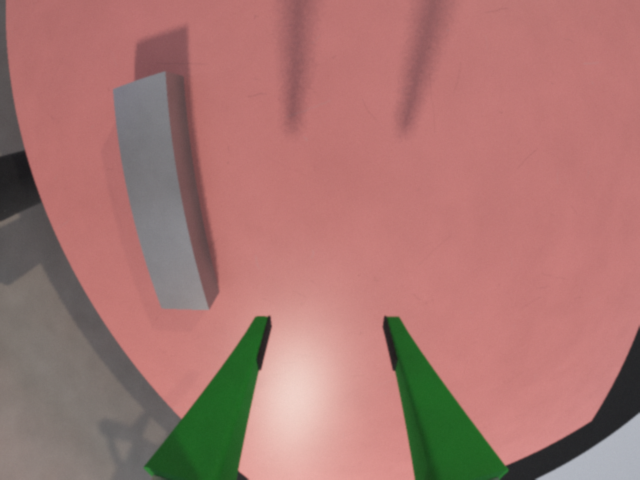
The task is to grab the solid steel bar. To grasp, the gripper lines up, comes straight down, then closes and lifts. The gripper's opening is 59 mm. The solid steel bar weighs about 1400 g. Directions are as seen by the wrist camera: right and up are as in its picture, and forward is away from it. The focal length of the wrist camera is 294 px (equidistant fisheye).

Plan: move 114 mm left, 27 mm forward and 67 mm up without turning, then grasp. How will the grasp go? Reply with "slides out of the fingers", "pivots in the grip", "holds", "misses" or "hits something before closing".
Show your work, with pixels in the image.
Open fingertips: [124, 206] and [194, 202]
Their height above the table: 19 mm
Way in: clear.
The fingers overlap it by 6 mm from their tips.
Width at the pads: 42 mm
Once gripped, the pads press on it head-on.
Weight: about 1400 g
Center of mass: [163, 199], 2 mm horizontally from the middle of where it's gripped
The pads can hold that.
Answer: holds

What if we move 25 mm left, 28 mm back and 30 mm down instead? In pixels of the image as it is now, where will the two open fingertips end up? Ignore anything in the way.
[214, 392] and [338, 400]

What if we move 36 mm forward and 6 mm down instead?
[280, 314] and [371, 314]

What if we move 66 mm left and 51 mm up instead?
[159, 226] and [257, 224]

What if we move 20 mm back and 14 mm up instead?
[263, 304] and [393, 304]

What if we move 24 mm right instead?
[316, 321] and [425, 318]

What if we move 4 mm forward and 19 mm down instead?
[273, 351] and [380, 351]

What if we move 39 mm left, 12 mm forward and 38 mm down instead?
[214, 370] and [309, 376]
